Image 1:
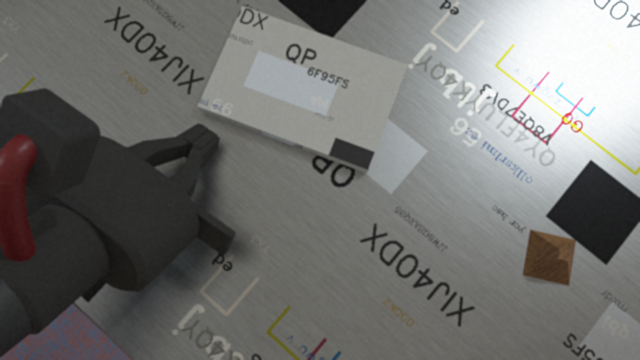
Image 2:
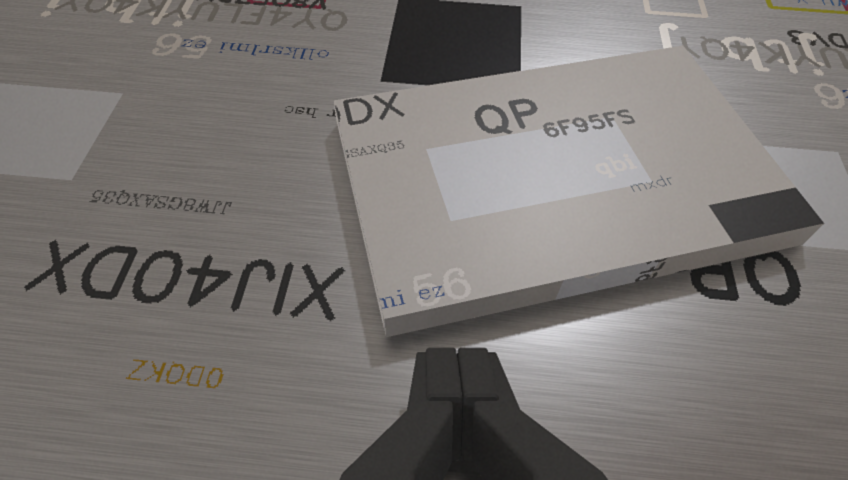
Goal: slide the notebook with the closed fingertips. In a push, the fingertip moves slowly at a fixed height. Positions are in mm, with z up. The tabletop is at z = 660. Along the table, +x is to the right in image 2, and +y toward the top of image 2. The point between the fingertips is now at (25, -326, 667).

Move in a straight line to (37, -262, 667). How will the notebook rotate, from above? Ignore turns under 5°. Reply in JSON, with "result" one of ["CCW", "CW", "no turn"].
{"result": "CW"}

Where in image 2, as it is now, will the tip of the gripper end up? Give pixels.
(486, 180)

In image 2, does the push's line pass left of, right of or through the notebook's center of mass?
Left of it

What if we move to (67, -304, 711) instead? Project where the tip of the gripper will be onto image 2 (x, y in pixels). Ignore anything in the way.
(664, 200)
